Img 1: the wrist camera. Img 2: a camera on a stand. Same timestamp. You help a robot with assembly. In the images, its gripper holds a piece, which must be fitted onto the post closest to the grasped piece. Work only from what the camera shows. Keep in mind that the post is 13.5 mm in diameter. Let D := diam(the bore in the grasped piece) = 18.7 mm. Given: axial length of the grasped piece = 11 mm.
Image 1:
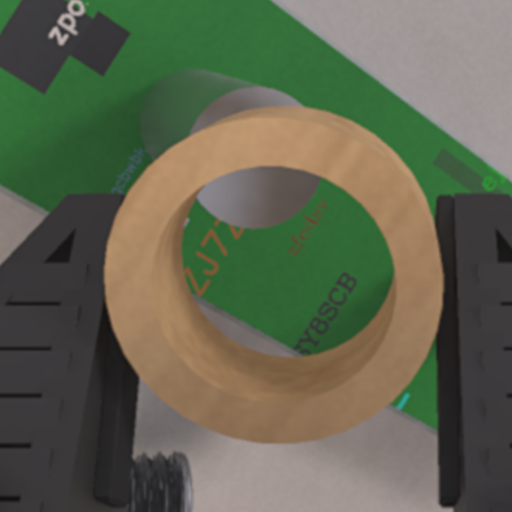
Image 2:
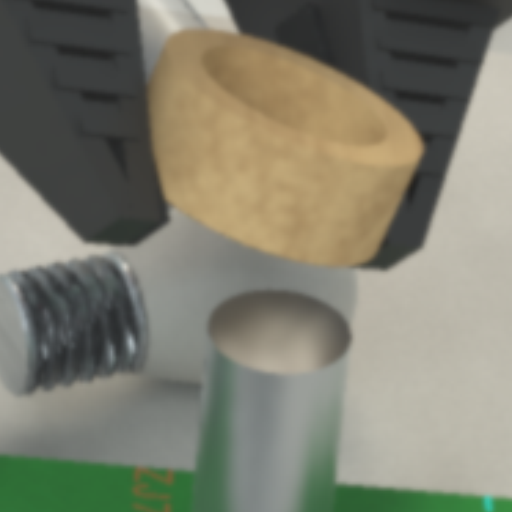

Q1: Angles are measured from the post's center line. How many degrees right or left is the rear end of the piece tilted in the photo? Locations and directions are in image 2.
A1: 17.8° right.

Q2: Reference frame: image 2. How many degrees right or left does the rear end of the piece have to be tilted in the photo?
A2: 17.8° left.

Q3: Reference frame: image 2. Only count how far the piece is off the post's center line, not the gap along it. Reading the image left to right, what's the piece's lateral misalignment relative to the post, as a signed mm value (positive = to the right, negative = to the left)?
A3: -4.1 mm

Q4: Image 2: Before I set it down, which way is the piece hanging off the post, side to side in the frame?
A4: Left

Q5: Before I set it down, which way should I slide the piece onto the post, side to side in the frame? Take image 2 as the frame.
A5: Right

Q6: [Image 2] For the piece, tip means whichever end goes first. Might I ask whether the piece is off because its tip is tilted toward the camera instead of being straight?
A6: Yes

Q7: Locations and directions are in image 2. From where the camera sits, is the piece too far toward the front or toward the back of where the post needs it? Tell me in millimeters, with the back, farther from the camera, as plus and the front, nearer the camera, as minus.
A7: +5.6 mm

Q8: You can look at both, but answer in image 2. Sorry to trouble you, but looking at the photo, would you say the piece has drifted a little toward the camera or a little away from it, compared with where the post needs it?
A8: away
